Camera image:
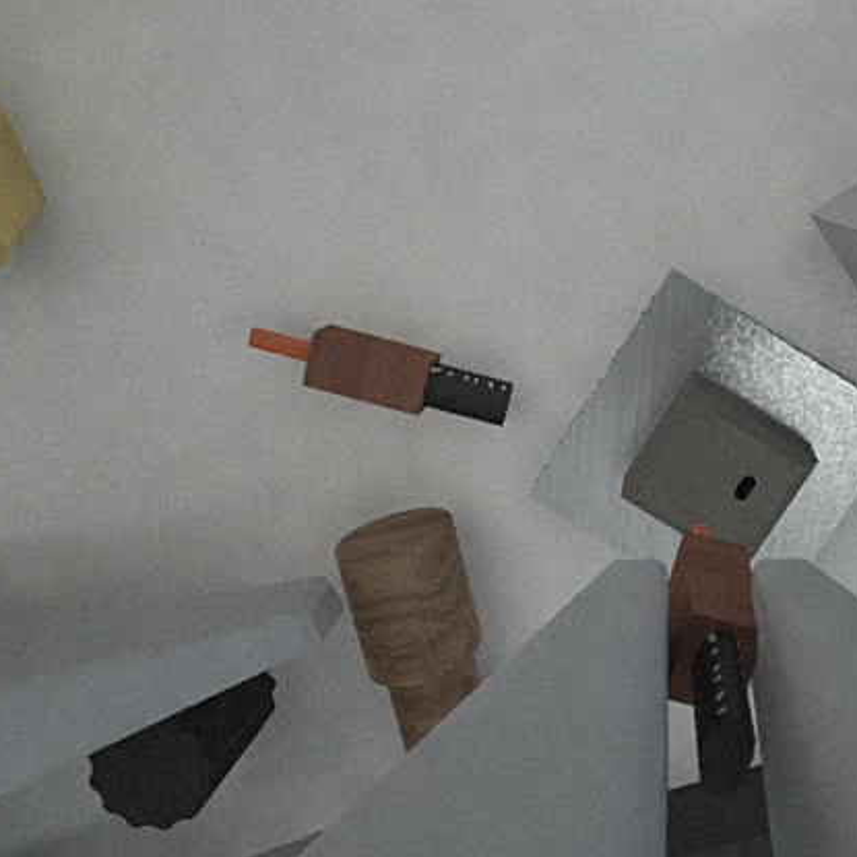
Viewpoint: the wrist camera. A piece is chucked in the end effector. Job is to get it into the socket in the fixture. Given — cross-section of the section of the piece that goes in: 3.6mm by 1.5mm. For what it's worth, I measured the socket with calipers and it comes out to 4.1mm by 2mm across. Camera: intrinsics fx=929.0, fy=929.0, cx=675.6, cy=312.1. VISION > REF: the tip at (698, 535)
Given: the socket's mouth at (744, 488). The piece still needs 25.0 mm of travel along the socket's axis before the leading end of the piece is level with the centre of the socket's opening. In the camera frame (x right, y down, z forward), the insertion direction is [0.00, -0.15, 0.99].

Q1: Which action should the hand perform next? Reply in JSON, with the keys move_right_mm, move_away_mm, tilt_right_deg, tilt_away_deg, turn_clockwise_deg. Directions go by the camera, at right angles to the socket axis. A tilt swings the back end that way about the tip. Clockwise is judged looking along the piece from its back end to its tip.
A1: {"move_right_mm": 7.4, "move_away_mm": 3.3, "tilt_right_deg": -2, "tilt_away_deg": -2, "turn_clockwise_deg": 16}
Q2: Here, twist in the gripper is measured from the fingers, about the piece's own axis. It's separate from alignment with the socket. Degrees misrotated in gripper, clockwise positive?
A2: +17°
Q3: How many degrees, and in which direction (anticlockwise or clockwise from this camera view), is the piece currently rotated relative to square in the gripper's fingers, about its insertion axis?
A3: 17°, clockwise
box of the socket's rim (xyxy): [735, 476, 754, 499]
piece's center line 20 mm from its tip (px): (708, 610)
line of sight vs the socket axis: 20°
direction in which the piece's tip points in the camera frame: [-0.03, -0.17, 0.98]
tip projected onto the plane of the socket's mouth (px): (695, 473)
